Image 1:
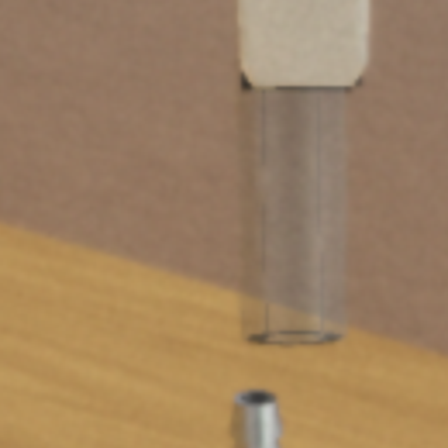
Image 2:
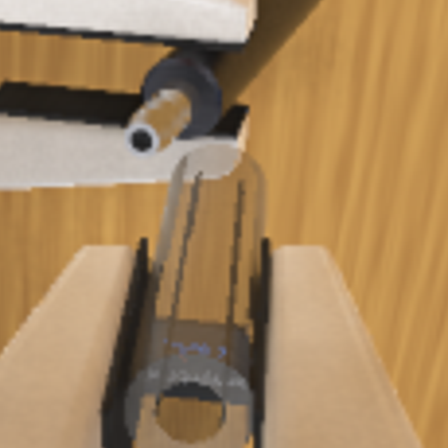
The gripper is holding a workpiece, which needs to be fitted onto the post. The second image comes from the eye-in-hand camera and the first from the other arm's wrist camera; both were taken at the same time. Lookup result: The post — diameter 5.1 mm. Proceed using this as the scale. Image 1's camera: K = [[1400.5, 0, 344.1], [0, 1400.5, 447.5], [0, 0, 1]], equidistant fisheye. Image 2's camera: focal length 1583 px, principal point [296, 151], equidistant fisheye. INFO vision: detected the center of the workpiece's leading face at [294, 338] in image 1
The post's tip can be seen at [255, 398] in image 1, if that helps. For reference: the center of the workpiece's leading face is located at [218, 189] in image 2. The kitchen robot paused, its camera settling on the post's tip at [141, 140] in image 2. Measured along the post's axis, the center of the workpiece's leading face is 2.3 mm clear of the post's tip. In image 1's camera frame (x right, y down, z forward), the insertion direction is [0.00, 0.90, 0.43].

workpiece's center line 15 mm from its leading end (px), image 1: [291, 184]
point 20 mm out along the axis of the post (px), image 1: [249, 187]
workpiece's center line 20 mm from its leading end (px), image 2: [208, 266]
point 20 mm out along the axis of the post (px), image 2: [77, 206]
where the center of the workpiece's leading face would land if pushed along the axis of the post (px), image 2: [224, 181]
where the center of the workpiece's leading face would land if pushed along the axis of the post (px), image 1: [294, 360]
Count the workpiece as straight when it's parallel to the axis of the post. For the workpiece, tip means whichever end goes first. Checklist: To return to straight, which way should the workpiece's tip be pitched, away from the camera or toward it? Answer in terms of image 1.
The tip should be pitched 13° away from the camera.
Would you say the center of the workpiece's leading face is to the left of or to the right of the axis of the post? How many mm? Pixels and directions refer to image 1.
3.8 mm right
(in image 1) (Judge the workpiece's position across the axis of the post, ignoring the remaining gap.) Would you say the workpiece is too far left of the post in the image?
No
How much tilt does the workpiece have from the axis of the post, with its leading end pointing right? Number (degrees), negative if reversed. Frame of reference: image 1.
0
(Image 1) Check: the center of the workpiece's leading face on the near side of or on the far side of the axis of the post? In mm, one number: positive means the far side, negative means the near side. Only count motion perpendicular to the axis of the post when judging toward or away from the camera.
+9.2
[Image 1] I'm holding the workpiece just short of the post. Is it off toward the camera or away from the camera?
It's off away from the camera.
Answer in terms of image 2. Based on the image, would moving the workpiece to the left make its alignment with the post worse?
No
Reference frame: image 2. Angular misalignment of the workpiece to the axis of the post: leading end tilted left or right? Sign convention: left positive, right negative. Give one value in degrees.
+13
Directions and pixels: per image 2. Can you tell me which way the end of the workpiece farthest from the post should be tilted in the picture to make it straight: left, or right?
Left
